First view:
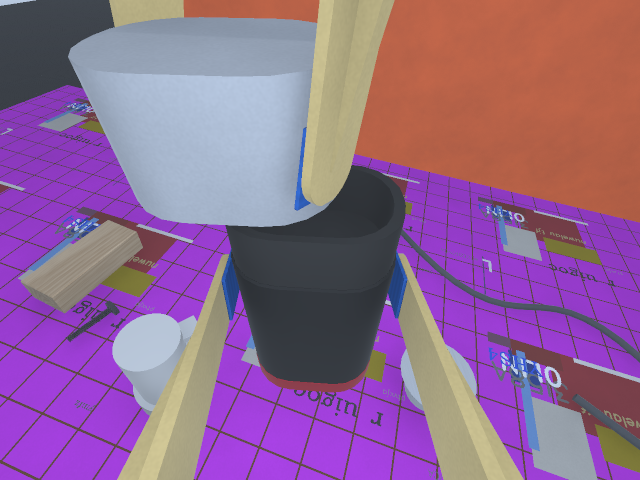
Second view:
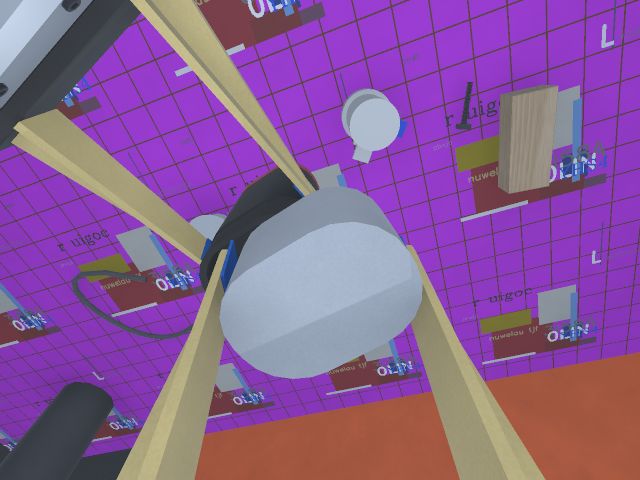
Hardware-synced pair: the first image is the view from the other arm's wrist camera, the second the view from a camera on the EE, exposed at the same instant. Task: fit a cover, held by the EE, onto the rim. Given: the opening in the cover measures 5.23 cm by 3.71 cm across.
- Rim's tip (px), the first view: (313, 197)
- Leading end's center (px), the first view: (241, 177)
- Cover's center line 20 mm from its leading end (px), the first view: (228, 108)
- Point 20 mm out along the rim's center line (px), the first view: (313, 130)
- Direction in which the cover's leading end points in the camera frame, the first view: [0.00, 0.70, 0.71]
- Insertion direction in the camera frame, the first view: [0.00, 0.70, 0.71]
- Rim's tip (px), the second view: (263, 268)
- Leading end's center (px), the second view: (316, 253)
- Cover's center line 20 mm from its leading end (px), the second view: (318, 281)
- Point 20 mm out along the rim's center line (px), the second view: (255, 298)
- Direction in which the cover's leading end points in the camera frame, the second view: [-0.03, -0.40, 0.92]
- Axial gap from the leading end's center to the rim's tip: 0.0025 m
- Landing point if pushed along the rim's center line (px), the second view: (316, 250)
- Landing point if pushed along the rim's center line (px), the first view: (242, 184)

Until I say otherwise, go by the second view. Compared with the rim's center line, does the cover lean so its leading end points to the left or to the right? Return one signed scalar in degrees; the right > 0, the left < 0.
0

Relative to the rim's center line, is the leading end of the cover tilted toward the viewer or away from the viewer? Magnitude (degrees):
0°

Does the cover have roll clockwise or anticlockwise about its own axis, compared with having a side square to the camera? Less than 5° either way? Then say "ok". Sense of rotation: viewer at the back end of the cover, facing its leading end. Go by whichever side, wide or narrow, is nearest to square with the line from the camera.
Anticlockwise

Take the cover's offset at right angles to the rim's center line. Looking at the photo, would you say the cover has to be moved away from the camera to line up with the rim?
Yes

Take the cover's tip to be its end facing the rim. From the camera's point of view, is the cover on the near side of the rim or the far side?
The near side.

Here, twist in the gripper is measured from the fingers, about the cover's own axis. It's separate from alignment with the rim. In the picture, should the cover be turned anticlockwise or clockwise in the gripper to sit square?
clockwise

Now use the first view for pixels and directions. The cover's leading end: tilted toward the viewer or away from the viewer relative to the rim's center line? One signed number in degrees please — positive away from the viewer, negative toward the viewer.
0
